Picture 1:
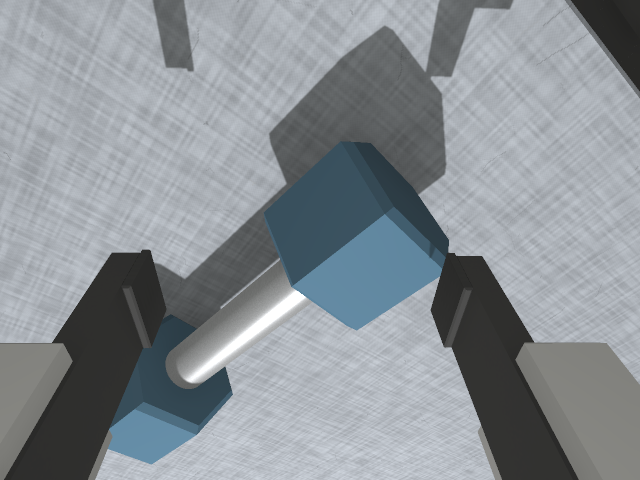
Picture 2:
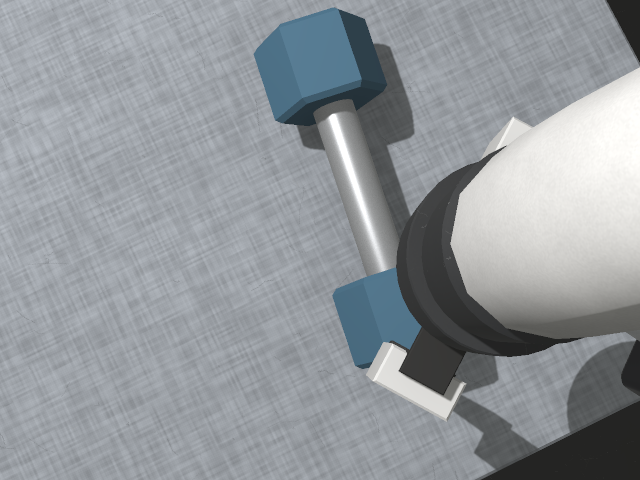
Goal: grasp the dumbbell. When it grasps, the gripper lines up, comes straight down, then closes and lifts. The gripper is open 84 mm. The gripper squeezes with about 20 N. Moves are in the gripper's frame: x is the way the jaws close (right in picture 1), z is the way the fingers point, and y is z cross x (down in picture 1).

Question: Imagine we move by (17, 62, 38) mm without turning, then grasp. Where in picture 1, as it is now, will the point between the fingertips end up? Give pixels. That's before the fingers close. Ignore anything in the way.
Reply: (335, 326)

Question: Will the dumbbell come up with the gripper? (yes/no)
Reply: no
